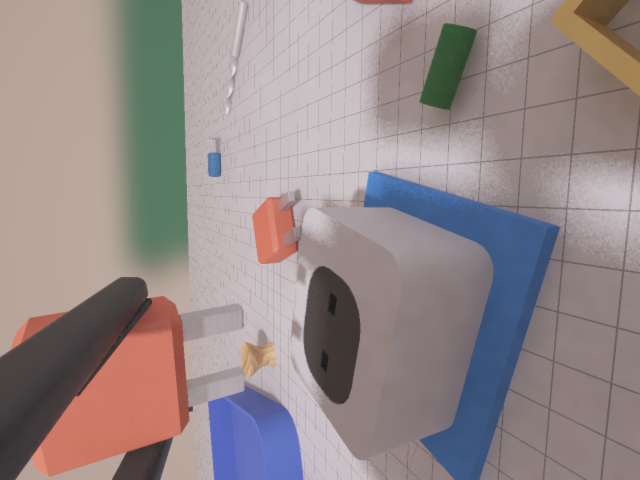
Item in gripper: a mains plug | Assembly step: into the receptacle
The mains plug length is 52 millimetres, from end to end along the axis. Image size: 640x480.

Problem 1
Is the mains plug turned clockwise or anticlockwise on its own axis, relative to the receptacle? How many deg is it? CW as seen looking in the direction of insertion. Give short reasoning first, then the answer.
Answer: Across its tip, its midline runs from [241, 306] to [243, 386]
Matched to the receptacle, that would run from [241, 306] to [243, 386]
So it's rolled about 0°
Final answer: 0 degrees
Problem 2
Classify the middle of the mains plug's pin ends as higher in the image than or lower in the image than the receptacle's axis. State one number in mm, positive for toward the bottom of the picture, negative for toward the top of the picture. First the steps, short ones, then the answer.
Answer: Tip at [242, 347], receptacle at [327, 333]
Gap along the axis ≈ 29.7 mm
Pushed straight in, it lands at [329, 332]
Its miss has a component of 1.2 px toward the top of the picture
Scale that way ≈ 3.06 px/mm
Offset = 1.2 / 3.06 = 0.4 mm
Final answer: -0.4
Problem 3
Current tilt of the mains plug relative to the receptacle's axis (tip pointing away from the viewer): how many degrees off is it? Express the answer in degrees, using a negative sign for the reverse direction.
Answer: -2
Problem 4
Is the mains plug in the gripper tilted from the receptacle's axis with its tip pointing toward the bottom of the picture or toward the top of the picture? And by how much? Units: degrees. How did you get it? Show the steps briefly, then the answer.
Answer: Tip at [242, 347]
30 mm back along its center line: [131, 375]
If it were straight, that would be at [130, 368]
The difference has a component of 6.9 px toward the bottom of the picture
At about 3.96 px/mm, that's 6.9 / 3.96 = 1.7 mm
Its back end leans asin(1.7 / 30) = 3° that way, so its tip points toward the top of the picture
Final answer: 3 degrees up
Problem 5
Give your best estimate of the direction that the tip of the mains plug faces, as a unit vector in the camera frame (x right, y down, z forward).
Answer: [0.89, -0.11, 0.45]
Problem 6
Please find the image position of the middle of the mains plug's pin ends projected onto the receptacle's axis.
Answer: [241, 349]
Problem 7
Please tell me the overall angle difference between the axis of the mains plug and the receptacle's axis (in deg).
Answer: 4
